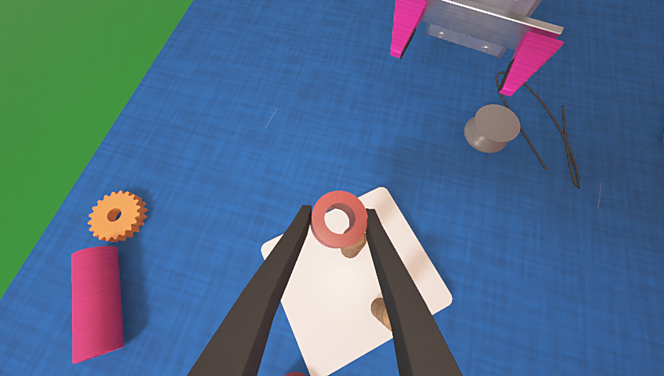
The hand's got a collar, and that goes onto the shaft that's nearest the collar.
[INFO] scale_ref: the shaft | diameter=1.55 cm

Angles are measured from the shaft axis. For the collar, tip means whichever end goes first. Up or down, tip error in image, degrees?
Up 4°

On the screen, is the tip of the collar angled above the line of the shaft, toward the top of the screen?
Yes

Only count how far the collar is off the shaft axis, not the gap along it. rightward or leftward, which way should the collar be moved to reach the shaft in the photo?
rightward

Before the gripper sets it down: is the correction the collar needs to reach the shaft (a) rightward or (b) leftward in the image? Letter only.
a

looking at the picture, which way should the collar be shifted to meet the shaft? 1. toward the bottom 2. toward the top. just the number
1

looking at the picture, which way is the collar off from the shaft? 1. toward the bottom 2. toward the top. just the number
2

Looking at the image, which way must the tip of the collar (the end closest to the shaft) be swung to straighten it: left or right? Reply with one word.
right

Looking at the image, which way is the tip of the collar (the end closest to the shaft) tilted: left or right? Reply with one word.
left

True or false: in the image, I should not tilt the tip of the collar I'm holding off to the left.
True
